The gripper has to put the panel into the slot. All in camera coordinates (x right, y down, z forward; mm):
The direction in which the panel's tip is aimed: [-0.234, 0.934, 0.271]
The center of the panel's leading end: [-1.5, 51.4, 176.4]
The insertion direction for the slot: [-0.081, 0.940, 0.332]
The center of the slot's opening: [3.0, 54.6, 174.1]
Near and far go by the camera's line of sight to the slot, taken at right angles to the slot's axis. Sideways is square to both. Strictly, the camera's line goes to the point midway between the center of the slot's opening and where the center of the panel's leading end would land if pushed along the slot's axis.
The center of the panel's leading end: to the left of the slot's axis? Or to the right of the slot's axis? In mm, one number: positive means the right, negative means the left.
-4.9

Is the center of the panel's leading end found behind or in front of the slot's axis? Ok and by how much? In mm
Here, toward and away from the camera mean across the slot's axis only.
2.9 mm behind

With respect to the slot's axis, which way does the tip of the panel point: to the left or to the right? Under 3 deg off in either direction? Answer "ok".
Left

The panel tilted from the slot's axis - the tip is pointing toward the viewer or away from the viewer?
Toward
